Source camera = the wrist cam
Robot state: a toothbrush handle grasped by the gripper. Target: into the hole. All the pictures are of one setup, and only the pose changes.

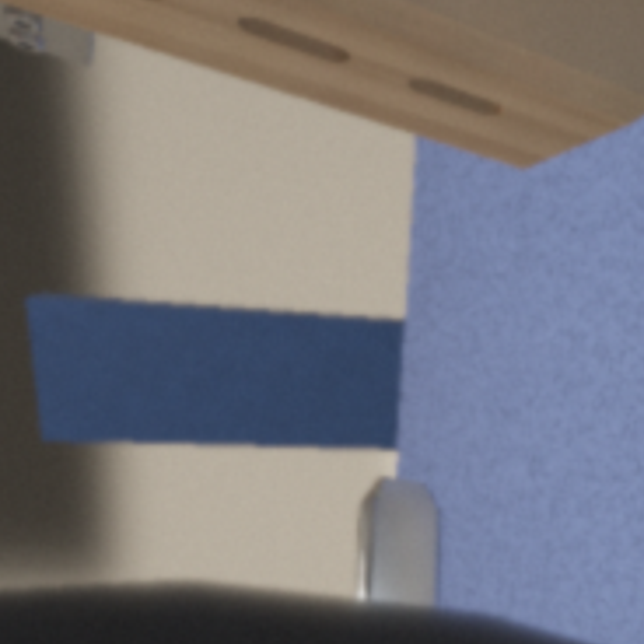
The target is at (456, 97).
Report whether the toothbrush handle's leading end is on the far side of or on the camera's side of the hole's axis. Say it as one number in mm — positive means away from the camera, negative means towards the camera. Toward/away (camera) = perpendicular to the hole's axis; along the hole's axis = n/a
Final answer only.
-4.1

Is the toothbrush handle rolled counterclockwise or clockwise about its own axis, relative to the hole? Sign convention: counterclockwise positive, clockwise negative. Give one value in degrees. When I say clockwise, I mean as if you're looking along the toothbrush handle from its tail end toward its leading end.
-1

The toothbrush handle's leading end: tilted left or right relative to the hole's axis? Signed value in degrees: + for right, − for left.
-6
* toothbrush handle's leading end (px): (402, 481)
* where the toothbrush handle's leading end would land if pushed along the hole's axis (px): (457, 84)

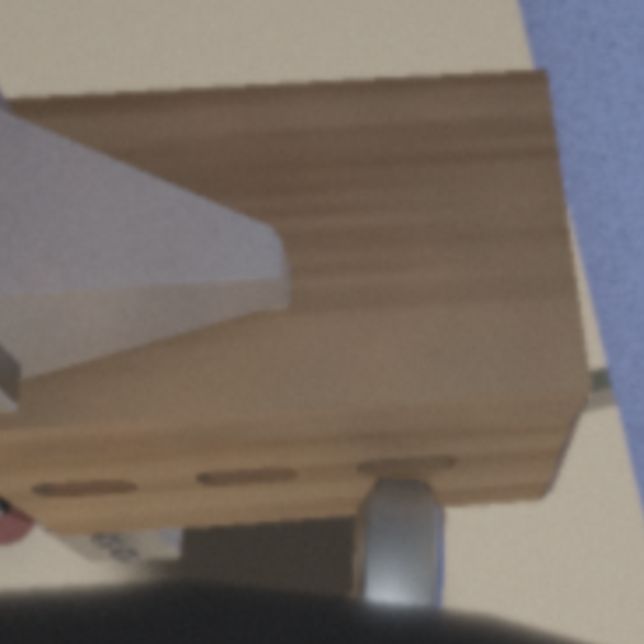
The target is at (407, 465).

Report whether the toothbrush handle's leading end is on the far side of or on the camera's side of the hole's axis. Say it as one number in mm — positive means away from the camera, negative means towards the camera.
+3.6

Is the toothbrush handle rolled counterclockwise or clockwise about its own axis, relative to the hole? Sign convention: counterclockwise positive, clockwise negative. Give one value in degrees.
-6

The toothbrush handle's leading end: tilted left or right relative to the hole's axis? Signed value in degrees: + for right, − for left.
+6
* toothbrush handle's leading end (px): (402, 481)
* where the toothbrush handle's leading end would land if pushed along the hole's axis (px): (402, 475)

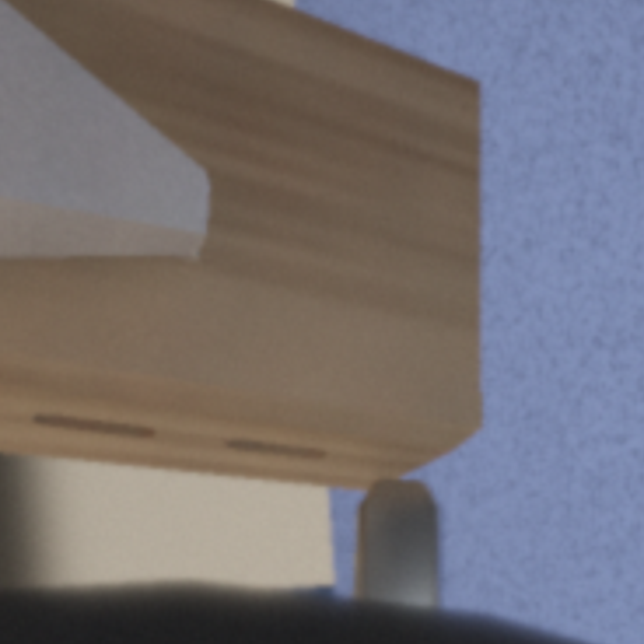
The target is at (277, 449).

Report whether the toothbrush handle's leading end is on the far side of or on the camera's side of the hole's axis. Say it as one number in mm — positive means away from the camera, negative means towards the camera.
+5.5

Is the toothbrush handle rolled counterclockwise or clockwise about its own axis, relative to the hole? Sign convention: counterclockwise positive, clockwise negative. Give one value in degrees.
+20

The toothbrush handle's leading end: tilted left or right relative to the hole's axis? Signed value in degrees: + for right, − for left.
+2
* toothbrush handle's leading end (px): (402, 481)
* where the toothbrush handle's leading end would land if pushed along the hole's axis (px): (402, 464)

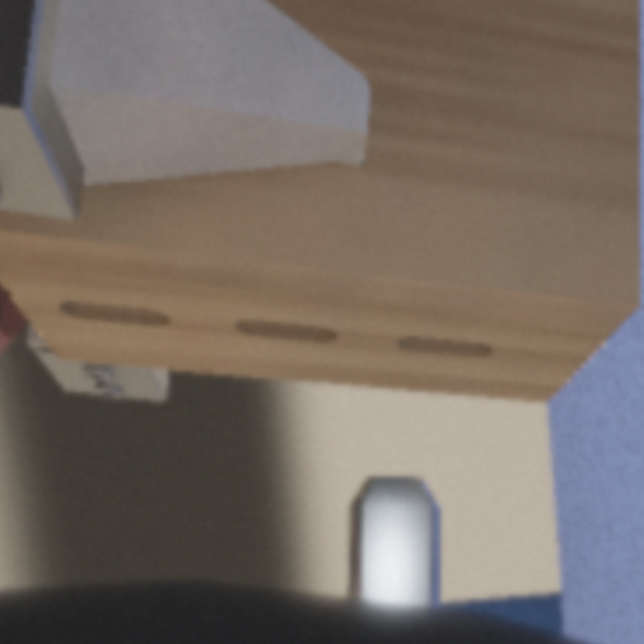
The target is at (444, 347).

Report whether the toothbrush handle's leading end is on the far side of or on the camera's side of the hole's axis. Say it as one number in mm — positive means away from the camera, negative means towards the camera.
-2.6

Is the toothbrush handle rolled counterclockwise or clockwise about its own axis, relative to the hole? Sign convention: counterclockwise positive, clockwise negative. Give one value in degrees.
-1

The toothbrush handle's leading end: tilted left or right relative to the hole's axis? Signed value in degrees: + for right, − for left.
-1
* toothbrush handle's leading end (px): (395, 477)
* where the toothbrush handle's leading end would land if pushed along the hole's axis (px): (399, 337)

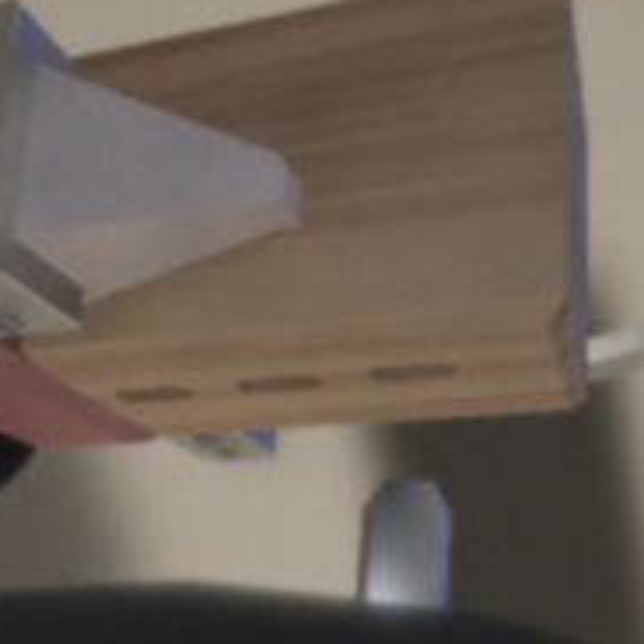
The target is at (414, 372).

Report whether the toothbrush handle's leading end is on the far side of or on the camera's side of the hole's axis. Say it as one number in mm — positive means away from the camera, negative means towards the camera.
-1.7

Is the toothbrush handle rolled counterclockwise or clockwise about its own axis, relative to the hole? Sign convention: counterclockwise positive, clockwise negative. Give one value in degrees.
-15

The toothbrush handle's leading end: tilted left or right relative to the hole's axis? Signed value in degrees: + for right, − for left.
+1
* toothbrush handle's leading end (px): (407, 482)
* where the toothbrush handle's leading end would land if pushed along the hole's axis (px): (411, 367)

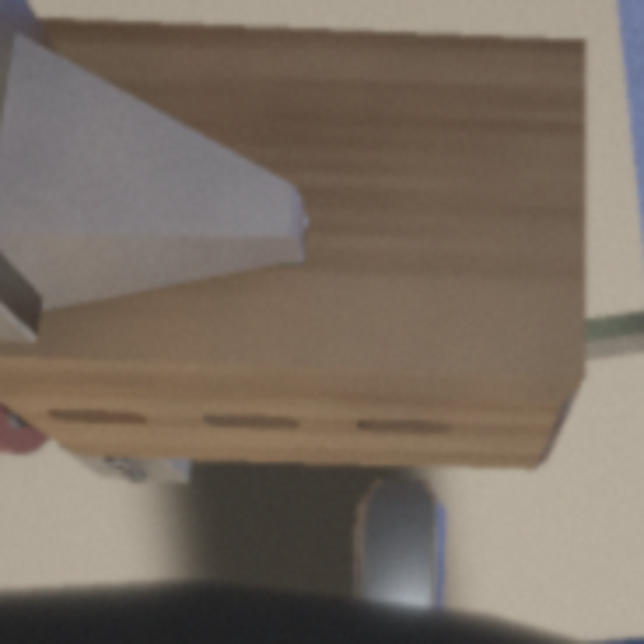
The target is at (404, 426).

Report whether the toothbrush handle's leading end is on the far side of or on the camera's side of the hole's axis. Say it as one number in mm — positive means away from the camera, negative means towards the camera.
0.0

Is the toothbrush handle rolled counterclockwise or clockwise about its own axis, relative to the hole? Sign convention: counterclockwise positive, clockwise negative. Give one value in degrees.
0

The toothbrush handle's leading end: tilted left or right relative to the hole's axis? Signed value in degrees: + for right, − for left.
0
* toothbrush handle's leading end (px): (402, 481)
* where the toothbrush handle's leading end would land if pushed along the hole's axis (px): (404, 426)

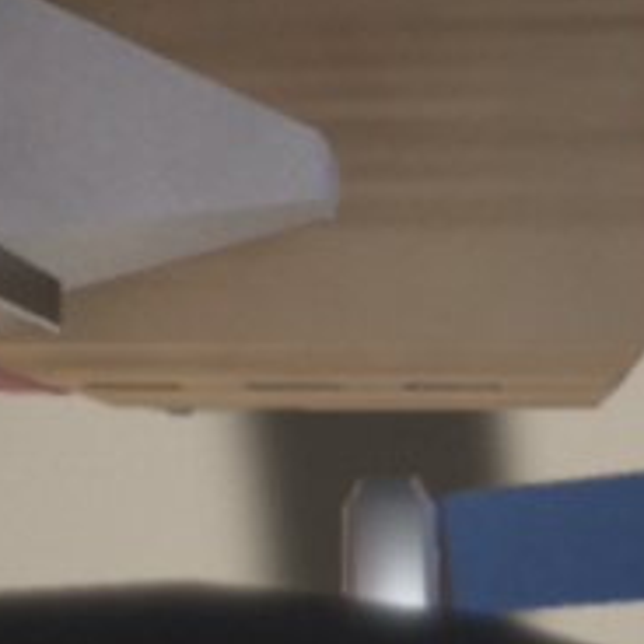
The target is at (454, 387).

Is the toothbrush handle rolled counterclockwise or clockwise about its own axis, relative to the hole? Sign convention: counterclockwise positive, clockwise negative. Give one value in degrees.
-4

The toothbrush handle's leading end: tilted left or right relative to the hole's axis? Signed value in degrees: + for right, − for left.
-2
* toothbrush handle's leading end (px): (388, 477)
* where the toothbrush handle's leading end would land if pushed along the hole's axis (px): (389, 386)

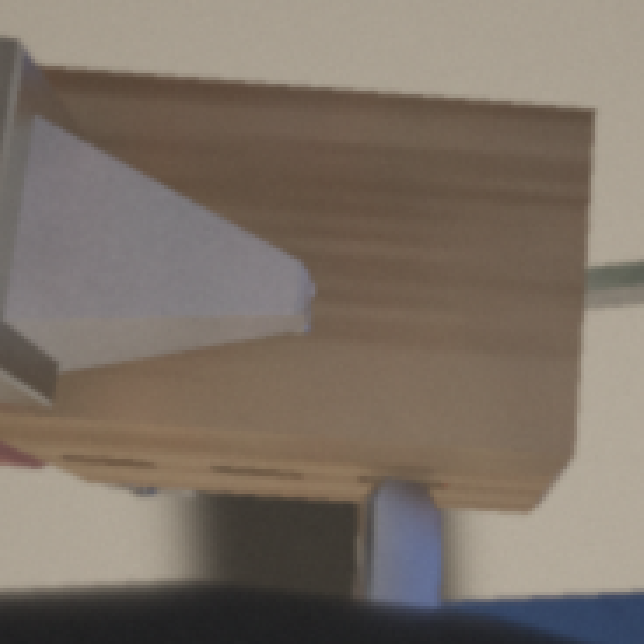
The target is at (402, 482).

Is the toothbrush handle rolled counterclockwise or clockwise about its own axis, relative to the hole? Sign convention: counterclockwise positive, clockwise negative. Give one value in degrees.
-30

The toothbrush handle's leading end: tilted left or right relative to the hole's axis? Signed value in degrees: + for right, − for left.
-2
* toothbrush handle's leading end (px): (402, 481)
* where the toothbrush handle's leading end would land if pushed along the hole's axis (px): (403, 473)
